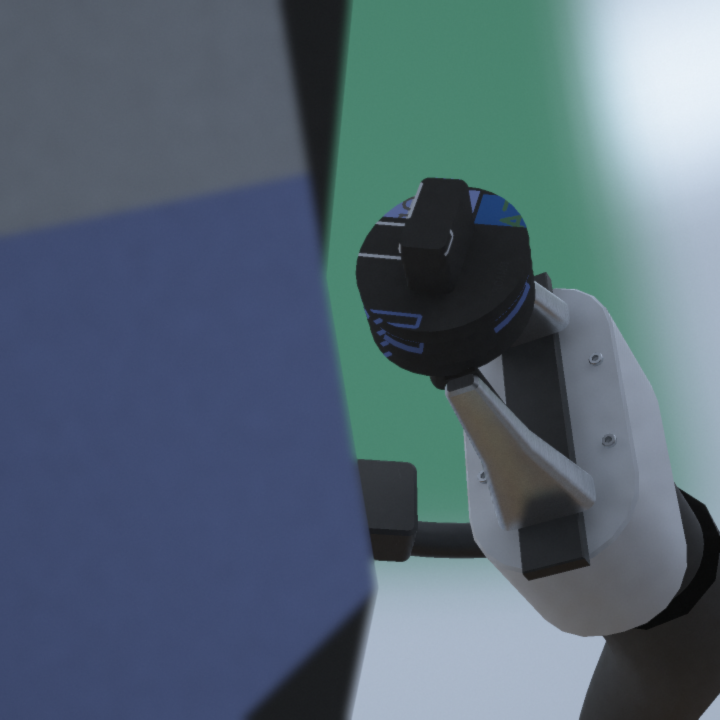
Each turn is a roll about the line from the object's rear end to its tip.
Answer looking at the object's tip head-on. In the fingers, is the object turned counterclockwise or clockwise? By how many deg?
17° clockwise
